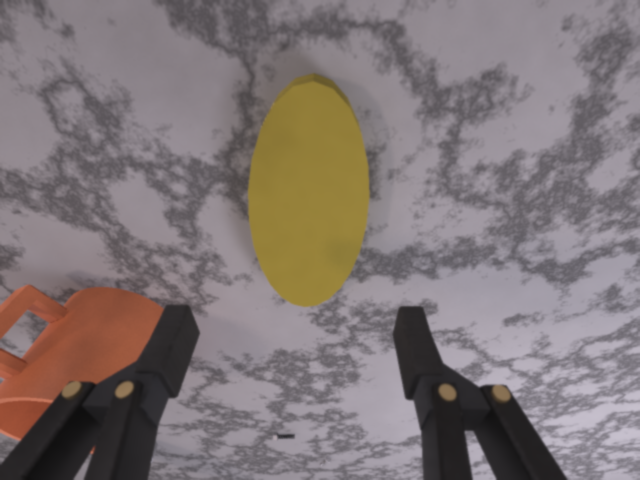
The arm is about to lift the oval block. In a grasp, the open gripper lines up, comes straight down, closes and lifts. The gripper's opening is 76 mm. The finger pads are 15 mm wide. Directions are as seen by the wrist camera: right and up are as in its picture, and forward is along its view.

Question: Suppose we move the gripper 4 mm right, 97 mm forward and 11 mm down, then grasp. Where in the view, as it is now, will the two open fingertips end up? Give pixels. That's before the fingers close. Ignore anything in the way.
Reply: [256, 300] and [367, 301]

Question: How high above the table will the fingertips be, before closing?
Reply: 8 mm

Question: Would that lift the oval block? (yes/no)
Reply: no
